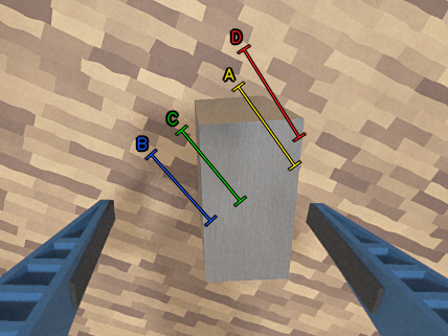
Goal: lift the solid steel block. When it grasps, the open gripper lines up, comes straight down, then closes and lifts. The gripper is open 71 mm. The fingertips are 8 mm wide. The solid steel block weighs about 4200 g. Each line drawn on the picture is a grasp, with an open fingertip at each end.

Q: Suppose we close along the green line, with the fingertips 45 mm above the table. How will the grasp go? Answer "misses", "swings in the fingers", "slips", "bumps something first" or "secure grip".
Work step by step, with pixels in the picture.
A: Open fingertips: [181, 130] and [240, 201]
Way in: a finger hits the solid steel block at [258, 230].
Answer: bumps something first
